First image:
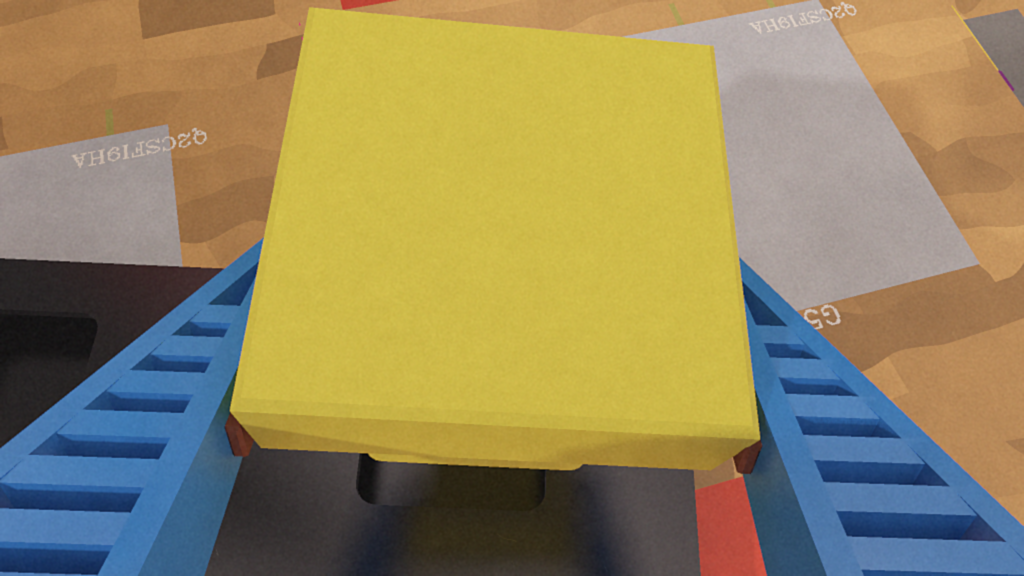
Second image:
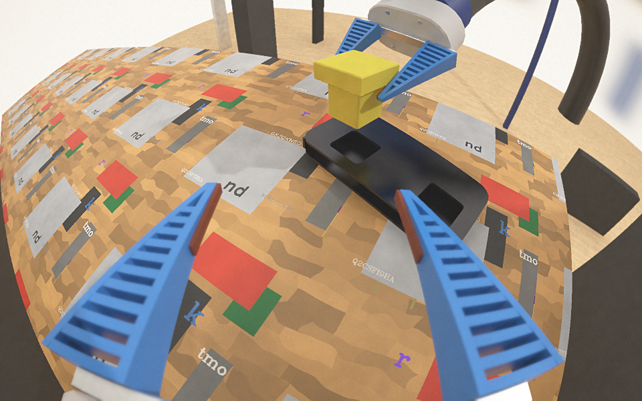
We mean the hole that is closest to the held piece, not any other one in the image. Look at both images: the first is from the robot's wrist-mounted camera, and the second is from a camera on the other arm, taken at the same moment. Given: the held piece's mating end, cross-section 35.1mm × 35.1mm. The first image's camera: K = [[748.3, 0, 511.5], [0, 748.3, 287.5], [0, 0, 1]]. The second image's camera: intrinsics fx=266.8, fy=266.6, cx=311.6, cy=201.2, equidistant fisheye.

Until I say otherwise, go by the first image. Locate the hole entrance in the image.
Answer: (456, 414)
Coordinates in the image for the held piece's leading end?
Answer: (481, 359)
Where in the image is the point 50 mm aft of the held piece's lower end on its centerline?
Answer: (510, 198)
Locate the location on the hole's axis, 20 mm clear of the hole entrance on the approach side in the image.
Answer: (452, 383)
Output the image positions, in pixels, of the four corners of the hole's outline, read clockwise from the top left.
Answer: (375, 326), (548, 333), (545, 511), (353, 503)
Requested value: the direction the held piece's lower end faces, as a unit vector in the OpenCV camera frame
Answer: [-0.10, 0.43, 0.90]
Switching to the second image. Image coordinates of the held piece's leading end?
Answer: (355, 114)
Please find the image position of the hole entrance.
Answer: (355, 145)
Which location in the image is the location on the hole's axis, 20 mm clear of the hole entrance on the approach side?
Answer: (357, 129)
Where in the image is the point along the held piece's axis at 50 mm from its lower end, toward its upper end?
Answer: (357, 62)
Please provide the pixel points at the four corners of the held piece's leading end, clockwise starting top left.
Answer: (327, 114), (353, 101), (382, 115), (357, 129)
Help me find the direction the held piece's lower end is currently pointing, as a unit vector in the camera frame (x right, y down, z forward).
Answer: [0.05, 0.65, 0.76]
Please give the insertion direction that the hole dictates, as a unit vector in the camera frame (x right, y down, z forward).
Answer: [0.01, 0.61, 0.79]
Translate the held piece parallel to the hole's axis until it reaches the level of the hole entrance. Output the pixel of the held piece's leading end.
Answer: (351, 143)
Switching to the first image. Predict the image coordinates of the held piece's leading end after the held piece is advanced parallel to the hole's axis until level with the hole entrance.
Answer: (482, 416)
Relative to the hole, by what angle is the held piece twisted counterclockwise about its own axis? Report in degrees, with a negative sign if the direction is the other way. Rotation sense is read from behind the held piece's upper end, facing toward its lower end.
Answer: 0
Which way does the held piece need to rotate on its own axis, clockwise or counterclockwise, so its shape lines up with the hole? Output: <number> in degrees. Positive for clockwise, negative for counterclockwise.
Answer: 0
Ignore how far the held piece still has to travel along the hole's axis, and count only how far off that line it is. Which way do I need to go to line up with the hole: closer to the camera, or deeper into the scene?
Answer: Deeper into the scene.
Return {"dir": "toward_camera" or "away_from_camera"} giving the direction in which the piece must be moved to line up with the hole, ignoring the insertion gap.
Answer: {"dir": "away_from_camera"}
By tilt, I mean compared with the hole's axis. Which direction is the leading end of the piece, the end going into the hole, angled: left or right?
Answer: left
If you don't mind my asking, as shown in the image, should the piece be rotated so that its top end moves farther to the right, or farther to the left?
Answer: Its top end should move 4° farther to the left.
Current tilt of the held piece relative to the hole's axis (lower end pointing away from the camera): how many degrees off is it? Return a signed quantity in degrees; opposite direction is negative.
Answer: 1
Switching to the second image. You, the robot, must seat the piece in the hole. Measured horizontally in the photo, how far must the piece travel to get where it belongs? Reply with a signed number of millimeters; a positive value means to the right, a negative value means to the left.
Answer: +4.2 mm
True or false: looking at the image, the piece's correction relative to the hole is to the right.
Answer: True
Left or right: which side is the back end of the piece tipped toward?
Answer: Left
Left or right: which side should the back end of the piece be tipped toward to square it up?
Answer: Right
